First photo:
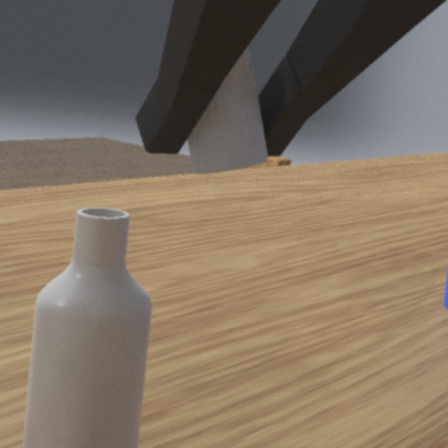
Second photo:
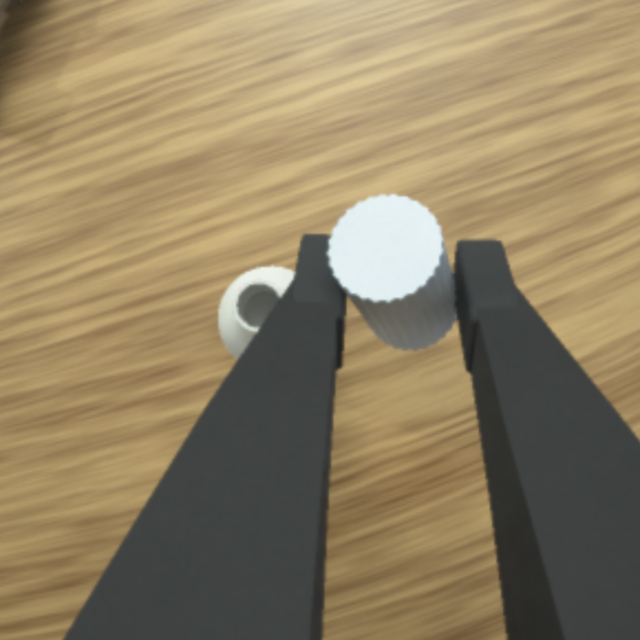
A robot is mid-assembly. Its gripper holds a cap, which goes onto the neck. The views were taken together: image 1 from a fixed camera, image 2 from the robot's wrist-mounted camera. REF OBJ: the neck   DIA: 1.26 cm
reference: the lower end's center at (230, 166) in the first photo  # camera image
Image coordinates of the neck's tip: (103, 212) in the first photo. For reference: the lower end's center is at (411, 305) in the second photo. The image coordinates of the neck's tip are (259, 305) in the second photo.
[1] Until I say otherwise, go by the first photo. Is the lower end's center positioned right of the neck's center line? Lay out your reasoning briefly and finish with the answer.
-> Lower end at (230, 166), neck at (103, 212)
Gap along the axis ≈ 12.0 mm
Pushed straight on, it lands at (226, 211)
Its miss has a component of 121.5 px right
Scale that way ≈ 4.04 px/mm
Offset = 121.5 / 4.04 = 30.1 mm
=> yes
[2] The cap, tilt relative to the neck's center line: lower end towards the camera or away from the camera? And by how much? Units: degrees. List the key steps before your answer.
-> If it were straight, the cap would be seen about 82° from end-on
It's seen about 84° from end-on
Its top leans 84 - 82 = 2° away from the camera, so its lower end points towards the camera
=> towards, 2 degrees
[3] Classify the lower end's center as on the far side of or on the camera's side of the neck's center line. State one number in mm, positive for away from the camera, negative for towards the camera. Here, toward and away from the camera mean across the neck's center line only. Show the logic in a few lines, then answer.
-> Lower end at (230, 166), neck at (103, 212)
Gap along the axis ≈ 12.0 mm
Pushed straight on, it lands at (226, 211)
Its miss has a component of 11.4 px away from the camera
Scale that way ≈ 0.77 px/mm
Offset = 11.4 / 0.77 = 14.8 mm
=> 14.8
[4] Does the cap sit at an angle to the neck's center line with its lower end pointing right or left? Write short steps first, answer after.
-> Lower end at (230, 166)
10 mm back along its center line: (224, 128)
If it were straight, that would be at (235, 128)
The difference has a component of 10.3 px left
At about 3.87 px/mm, that's 10.3 / 3.87 = 2.7 mm
Its top leans asin(2.7 / 10) = 16° that way, so its lower end points right
=> right
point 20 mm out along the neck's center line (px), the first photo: (111, 131)
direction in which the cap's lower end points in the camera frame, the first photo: [0.16, 0.98, 0.08]
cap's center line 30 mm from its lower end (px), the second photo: (386, 250)
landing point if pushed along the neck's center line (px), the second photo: (408, 313)
